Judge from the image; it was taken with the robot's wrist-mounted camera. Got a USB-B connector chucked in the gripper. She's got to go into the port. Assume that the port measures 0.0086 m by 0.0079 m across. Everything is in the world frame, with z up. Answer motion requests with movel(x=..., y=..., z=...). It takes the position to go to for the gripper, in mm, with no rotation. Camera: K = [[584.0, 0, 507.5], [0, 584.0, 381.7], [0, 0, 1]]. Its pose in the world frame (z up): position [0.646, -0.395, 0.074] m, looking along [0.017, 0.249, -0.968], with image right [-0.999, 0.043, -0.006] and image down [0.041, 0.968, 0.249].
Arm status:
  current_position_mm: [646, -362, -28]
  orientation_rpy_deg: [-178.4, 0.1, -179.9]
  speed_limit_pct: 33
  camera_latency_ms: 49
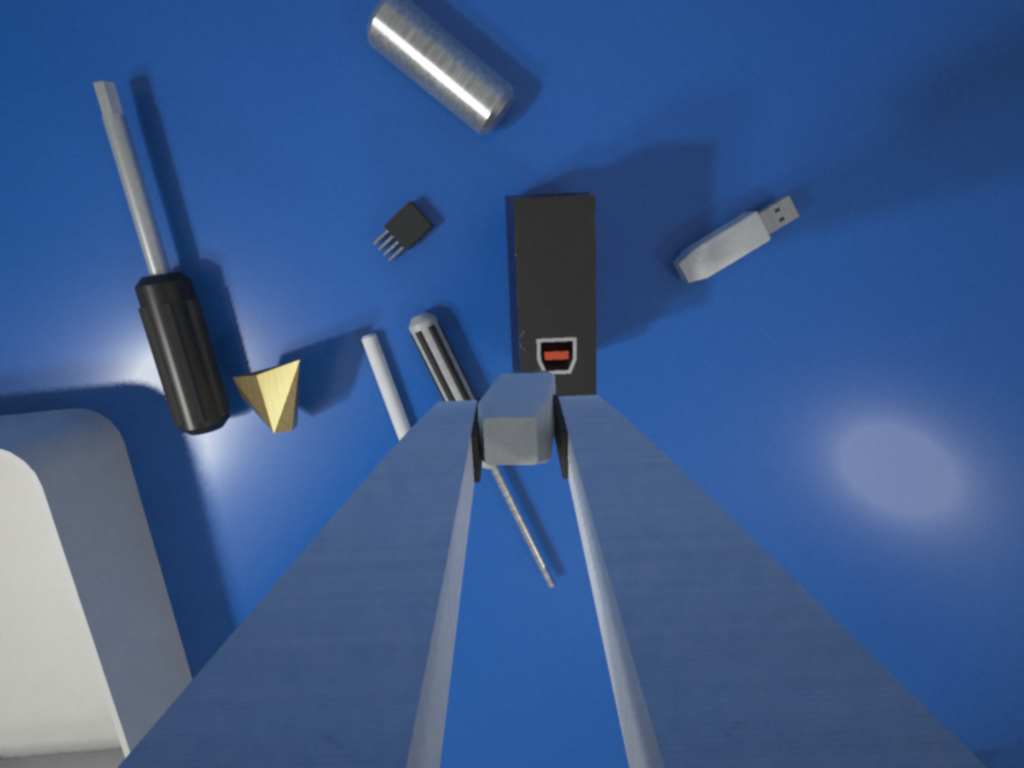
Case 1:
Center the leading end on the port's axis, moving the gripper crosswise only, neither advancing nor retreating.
movel(x=638, y=-362, z=-28)
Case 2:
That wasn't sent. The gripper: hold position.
movel(x=646, y=-362, z=-28)
